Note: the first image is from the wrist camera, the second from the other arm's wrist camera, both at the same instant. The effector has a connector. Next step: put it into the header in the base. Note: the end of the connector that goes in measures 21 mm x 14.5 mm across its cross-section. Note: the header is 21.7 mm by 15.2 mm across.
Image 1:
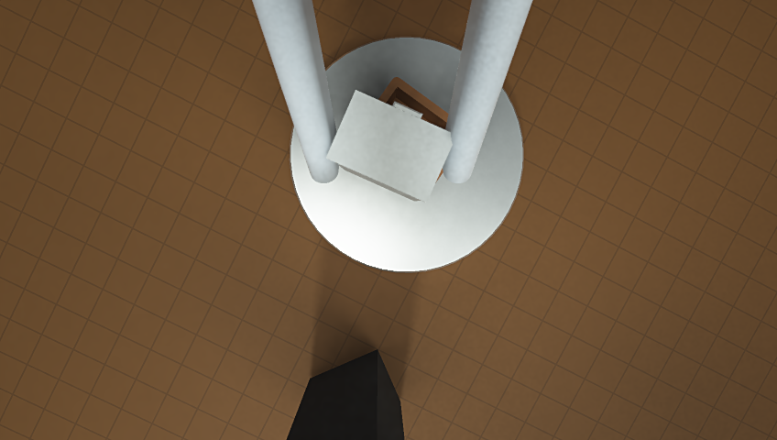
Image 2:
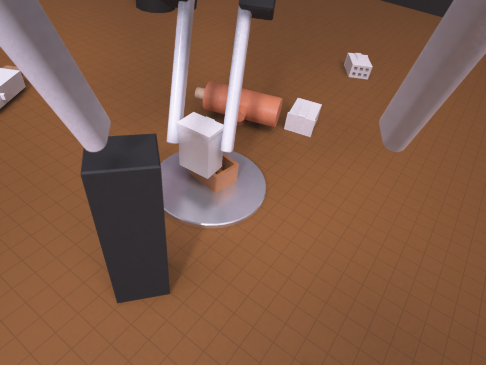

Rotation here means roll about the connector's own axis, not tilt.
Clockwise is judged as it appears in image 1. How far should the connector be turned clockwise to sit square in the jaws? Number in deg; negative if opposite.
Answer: -24
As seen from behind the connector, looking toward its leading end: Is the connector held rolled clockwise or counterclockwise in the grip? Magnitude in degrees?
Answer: 24 deg clockwise
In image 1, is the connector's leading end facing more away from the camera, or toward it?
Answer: away
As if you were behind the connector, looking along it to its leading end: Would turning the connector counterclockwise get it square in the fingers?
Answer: yes
